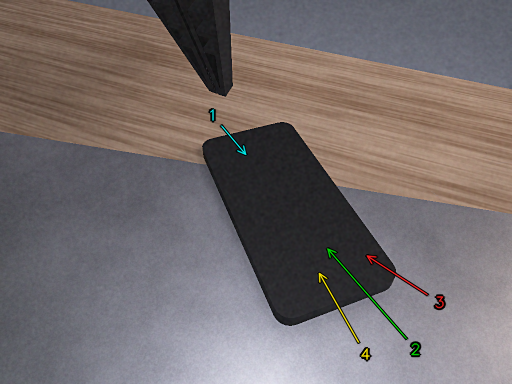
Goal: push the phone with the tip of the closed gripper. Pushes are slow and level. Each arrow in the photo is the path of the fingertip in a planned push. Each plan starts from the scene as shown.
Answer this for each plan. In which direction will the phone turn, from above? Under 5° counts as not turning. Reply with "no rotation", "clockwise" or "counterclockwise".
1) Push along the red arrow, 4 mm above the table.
no rotation
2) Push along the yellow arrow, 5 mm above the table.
no rotation
